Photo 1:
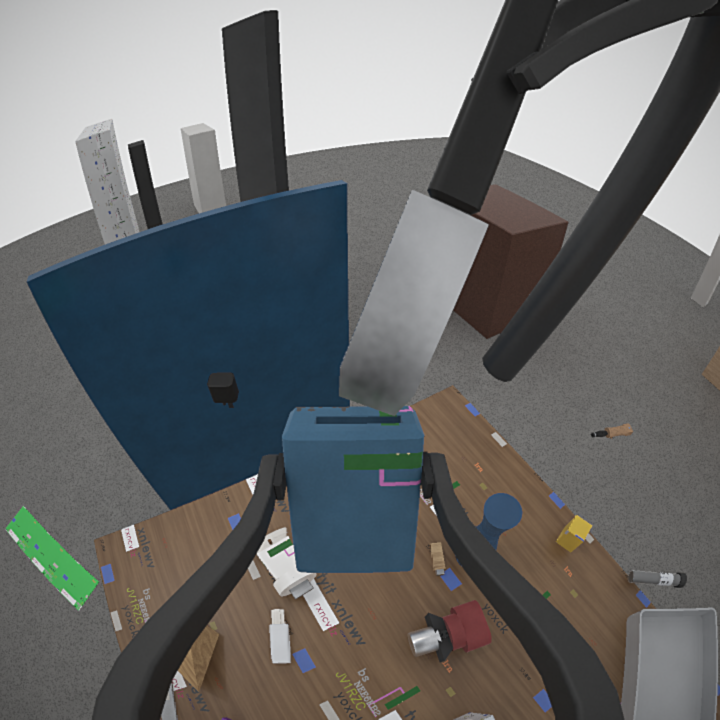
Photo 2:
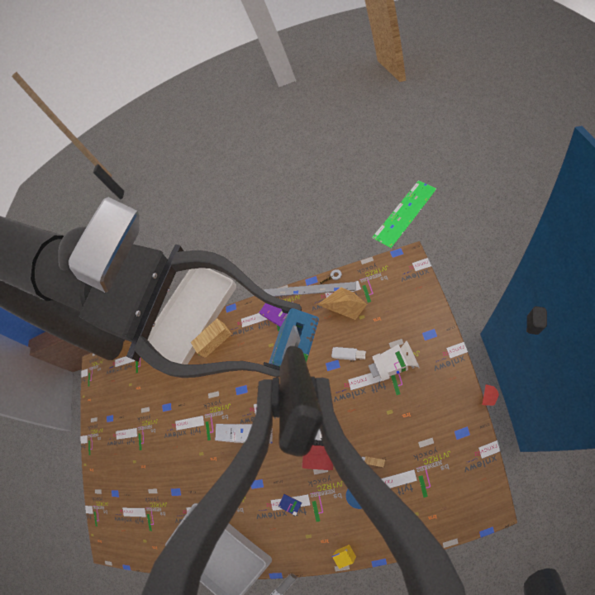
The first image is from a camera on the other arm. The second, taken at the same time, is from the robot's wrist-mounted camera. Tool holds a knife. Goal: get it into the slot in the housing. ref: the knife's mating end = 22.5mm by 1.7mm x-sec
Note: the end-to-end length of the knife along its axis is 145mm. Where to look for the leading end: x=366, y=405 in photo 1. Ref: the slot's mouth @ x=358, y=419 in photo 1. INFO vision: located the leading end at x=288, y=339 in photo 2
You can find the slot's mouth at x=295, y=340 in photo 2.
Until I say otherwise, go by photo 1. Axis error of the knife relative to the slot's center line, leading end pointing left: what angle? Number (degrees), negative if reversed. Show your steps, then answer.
Leading end at x=366, y=405
50 mm back along its center line: x=436, y=240
If it were straight, that would be at x=366, y=226
The difference has a component of 70.6 px right
At about 3.78 px/mm, that's 70.6 / 3.78 = 18.7 mm
Its rear end leans asin(18.7 / 50) = 22° that way, so its leading end points left
Answer: +22
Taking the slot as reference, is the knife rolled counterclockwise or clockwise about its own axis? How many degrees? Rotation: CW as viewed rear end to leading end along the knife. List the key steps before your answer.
Across its leading end, its midline runs from x=338, y=395 to x=394, y=415
Matched to the slot, that would run from x=338, y=395 to x=394, y=415
So it's rolled about 0°
Answer: 0°
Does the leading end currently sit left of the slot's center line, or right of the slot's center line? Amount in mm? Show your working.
Leading end at x=366, y=405, slot at x=358, y=419
Gap along the axis ≈ 6.6 mm
Pushed straight in, it lands at x=366, y=426
Its miss has a component of 8.1 px right
Scale that way ≈ 3.35 px/mm
Offset = 8.1 / 3.35 = 2.4 mm
Answer: right, 2.4 mm
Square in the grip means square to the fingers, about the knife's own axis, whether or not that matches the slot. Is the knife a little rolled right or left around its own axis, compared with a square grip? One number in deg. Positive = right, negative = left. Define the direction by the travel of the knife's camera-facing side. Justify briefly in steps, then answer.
Across its leading end, its midline runs from x=338, y=395 to x=394, y=415
Square in the fingers, that would run from x=340, y=400 to x=391, y=410
So it's rolled about 21° left
Answer: -21
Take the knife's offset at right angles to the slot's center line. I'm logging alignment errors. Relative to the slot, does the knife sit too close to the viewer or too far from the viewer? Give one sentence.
It sits too close to the viewer.
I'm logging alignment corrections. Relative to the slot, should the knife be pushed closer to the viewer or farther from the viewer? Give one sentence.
It should be pushed farther from the viewer.
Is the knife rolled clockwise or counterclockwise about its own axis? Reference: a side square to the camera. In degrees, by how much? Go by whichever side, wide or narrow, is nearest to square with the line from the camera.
counterclockwise, 10°
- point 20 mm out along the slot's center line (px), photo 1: x=358, y=356
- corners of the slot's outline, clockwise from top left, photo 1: x=316, y=416, x=400, y=415, x=402, y=422, x=314, y=423
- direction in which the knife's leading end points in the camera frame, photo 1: [-0.37, 0.89, 0.26]
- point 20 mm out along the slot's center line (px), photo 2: x=300, y=334
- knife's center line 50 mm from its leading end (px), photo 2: x=290, y=355
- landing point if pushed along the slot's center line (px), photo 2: x=287, y=341
